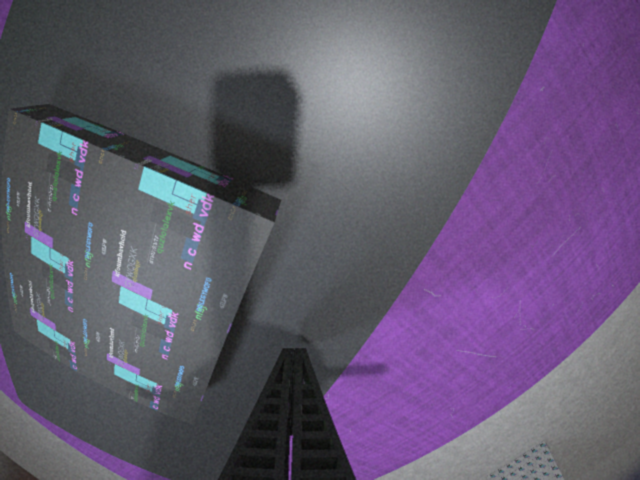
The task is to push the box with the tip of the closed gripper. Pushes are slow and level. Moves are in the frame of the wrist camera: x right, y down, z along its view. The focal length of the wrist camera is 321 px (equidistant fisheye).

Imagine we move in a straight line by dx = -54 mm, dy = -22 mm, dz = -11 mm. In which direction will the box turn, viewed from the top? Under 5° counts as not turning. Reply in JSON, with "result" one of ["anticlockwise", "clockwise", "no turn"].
{"result": "no turn"}

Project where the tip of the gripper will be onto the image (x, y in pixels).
[177, 314]

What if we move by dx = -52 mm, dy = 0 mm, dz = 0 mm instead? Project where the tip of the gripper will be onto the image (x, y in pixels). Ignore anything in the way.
[193, 351]

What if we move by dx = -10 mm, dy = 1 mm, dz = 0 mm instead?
[275, 358]

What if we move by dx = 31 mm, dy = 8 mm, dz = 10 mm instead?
[355, 364]

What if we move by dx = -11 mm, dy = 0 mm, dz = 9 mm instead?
[275, 351]
